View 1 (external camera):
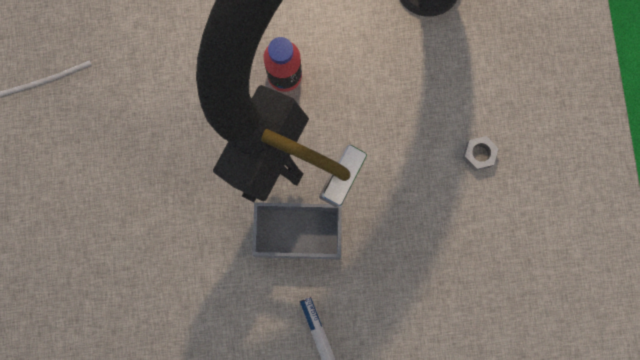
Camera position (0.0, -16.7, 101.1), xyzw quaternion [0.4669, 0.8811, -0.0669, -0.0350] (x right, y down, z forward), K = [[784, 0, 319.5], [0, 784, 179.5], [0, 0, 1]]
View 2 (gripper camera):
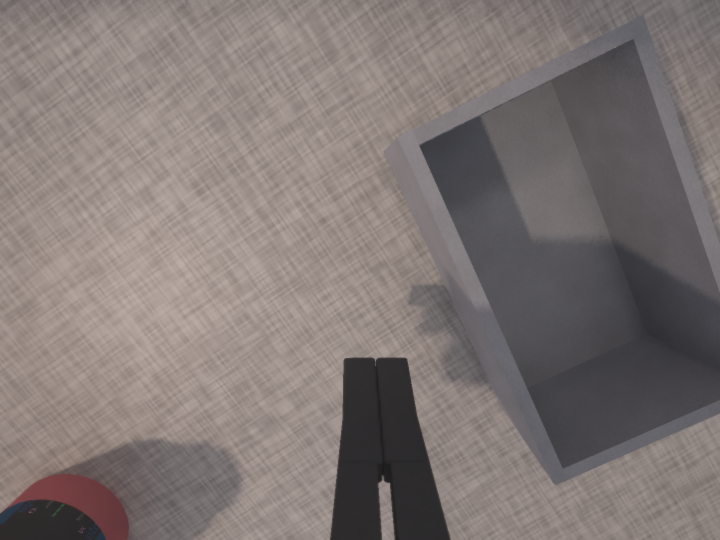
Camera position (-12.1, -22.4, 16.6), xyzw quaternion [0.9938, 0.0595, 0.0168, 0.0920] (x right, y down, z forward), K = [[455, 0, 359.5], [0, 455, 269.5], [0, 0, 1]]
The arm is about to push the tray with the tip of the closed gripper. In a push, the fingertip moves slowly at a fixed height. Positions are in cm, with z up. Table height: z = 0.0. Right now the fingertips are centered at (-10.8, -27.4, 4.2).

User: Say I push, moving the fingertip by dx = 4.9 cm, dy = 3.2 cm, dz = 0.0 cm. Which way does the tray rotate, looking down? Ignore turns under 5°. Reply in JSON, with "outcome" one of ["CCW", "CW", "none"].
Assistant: {"outcome": "none"}

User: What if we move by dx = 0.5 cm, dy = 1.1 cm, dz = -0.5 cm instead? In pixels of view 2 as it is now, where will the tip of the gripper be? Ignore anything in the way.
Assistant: (397, 325)

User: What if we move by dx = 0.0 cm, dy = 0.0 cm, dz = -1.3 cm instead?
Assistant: (372, 350)

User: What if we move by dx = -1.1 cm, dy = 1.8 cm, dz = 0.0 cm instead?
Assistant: (342, 303)

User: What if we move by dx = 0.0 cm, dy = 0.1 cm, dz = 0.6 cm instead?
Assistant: (377, 370)

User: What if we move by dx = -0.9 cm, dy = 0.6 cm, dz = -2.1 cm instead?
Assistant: (347, 322)

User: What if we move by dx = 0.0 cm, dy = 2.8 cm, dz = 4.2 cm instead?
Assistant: (406, 314)

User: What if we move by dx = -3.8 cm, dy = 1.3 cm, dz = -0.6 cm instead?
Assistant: (250, 303)
